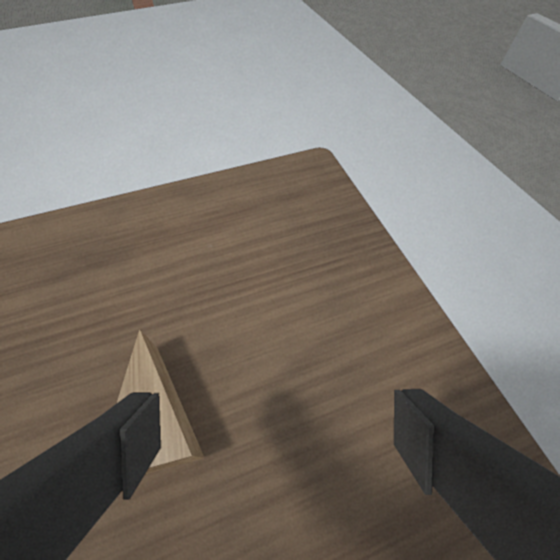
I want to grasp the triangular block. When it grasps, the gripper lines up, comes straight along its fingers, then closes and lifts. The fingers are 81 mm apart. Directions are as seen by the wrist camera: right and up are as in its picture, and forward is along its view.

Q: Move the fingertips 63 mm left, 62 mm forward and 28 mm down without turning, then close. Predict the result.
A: It's held firmly, and lifts cleanly.

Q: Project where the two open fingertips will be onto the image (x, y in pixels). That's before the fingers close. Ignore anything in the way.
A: (87, 420) and (236, 418)

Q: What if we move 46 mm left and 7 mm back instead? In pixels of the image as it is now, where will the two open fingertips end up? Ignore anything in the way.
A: (12, 428) and (260, 425)

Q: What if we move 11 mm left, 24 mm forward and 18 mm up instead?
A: (156, 352) and (347, 350)

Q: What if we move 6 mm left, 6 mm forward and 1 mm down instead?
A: (151, 413) and (371, 410)

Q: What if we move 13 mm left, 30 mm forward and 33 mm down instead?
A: (157, 466) and (340, 463)

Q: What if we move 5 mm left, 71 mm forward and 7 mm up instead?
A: (199, 352) and (340, 351)

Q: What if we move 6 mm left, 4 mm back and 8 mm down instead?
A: (138, 448) and (379, 445)

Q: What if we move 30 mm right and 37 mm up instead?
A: (246, 313) and (478, 311)

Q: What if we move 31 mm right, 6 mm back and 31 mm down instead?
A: (249, 521) and (493, 517)
